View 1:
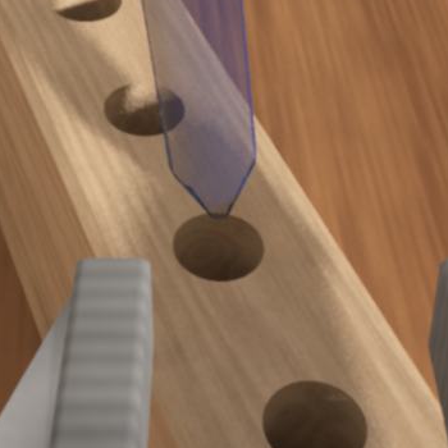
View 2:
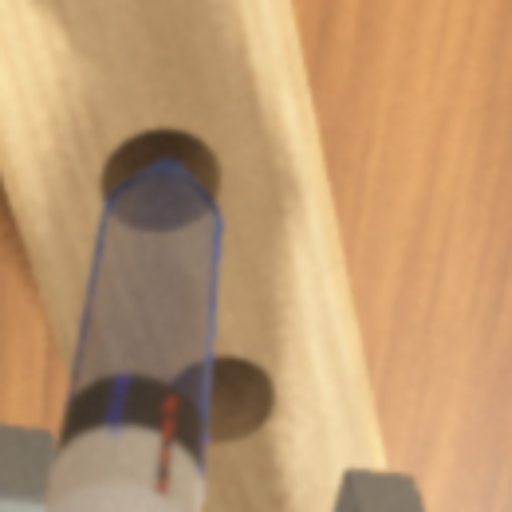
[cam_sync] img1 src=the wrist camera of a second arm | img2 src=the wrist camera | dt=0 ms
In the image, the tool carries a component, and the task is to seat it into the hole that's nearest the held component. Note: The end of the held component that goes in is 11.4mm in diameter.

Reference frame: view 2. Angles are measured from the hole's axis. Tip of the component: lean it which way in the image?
Left

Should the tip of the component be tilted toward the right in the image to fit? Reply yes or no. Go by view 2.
no

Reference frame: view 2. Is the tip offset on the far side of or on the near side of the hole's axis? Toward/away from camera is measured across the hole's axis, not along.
near side

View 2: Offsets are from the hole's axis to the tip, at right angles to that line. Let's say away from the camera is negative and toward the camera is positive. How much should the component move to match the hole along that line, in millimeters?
-3 mm

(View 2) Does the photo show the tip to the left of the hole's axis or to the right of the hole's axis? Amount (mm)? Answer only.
1 mm right

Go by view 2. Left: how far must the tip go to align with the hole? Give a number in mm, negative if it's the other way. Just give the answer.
+1
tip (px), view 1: [219, 211]
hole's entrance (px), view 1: [218, 246]
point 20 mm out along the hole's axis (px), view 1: [230, 136]
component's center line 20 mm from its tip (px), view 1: [205, 101]
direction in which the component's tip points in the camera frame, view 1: [0.09, 0.74, 0.67]
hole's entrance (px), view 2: [160, 181]
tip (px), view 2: [168, 170]
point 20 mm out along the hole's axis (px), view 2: [181, 291]
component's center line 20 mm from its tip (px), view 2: [153, 281]
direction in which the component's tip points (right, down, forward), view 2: [0.16, -0.56, 0.81]
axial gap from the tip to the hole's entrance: 3 mm
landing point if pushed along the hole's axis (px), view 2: [164, 154]
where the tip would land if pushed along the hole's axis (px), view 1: [217, 228]

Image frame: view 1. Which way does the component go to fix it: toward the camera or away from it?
Toward the camera, 3 mm.
